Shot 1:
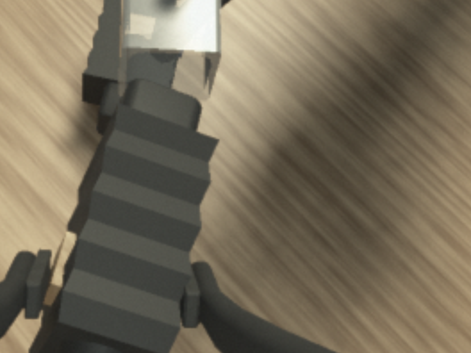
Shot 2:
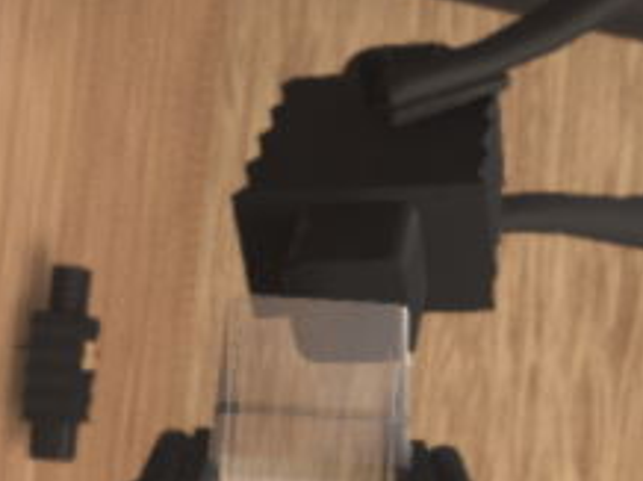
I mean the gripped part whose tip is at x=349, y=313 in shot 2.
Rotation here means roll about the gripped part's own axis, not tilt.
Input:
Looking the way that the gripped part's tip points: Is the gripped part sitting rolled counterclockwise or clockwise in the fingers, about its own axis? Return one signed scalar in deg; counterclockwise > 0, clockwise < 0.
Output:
-13
